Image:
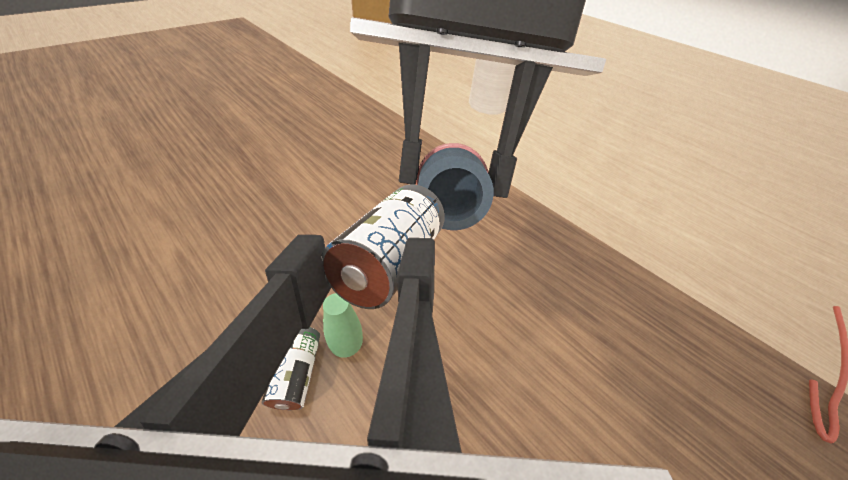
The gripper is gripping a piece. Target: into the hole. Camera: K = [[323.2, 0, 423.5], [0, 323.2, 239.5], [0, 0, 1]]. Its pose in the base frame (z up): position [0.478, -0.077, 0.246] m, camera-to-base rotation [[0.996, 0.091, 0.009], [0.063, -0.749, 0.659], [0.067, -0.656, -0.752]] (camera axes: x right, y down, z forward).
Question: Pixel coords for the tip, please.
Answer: (416, 212)
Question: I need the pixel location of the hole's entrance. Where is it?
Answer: (454, 195)
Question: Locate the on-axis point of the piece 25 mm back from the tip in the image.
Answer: (391, 239)
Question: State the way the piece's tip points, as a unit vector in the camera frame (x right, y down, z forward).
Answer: [0.36, -0.47, 0.81]
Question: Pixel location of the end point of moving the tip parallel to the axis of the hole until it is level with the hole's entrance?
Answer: (418, 199)
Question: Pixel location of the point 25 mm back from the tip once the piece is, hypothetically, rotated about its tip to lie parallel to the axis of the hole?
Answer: (412, 237)
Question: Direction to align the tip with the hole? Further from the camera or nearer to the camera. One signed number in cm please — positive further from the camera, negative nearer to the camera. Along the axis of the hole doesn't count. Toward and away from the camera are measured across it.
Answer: -0.16
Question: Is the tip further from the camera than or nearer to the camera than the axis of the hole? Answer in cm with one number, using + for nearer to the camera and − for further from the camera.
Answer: -0.16
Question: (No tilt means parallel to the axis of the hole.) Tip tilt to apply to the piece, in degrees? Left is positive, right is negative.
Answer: +19°
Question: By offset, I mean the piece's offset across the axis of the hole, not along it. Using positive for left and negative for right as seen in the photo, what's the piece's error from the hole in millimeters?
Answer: +17.6 mm
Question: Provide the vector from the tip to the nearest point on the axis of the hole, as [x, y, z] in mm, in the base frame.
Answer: [17.3, 1.4, 3.3]
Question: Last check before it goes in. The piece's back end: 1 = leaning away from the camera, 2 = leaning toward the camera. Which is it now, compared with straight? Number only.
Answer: 1
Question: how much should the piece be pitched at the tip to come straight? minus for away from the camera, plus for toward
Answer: -3°
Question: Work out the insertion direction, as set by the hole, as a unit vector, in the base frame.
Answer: [0.00, 0.92, -0.38]
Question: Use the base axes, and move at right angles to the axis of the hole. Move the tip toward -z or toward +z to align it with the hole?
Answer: +z
